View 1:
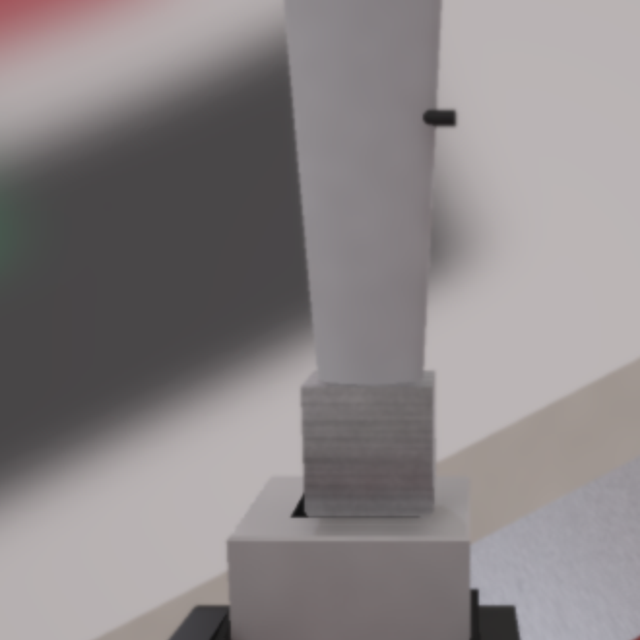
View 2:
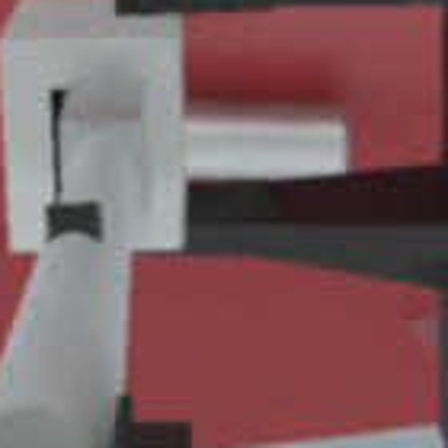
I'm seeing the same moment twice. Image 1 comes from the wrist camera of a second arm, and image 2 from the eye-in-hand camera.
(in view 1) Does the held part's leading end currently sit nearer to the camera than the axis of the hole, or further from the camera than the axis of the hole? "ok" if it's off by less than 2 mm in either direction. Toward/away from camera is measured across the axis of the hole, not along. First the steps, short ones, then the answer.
View 1: tip at (373, 503), hole at (359, 503)
View 2: tip at (112, 134), hole at (91, 147)
Let g be the gap along the axis, d the offset away from view 1's camera, and s the offset to the right in view 1
s ≈ 1.8 mm
In view 1 it looks -0.1 mm out along the axis: 0.94 g + 0.35 d = -0.1
In view 2 it looks 2.3 mm across the axis (right is positive): -0.93 d - 0.37 s = 2.3
Solving: g = 1.1 mm, d = -3.2 mm
Answer: nearer
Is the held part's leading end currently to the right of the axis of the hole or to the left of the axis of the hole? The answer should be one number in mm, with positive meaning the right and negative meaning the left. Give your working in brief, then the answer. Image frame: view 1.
Tip at (373, 503), hole at (359, 503)
Gap along the axis ≈ 1.1 mm
Pushed straight in, it lands at (373, 511)
Its miss has a component of 13.4 px to the right
Scale that way ≈ 7.52 px/mm
Offset = 13.4 / 7.52 = 1.8 mm
Answer: 1.8
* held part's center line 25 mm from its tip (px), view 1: (369, 316)
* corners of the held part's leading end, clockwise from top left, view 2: (74, 79), (145, 78), (149, 188), (79, 190)
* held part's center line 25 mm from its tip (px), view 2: (97, 211)
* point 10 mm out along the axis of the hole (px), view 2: (85, 176)
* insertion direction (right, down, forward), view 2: [0.01, -0.22, 0.98]
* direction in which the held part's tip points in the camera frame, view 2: [0.02, -0.22, 0.98]
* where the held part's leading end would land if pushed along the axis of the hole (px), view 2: (112, 131)
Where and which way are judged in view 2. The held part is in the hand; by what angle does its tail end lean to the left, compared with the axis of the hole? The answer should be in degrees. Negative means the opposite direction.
0
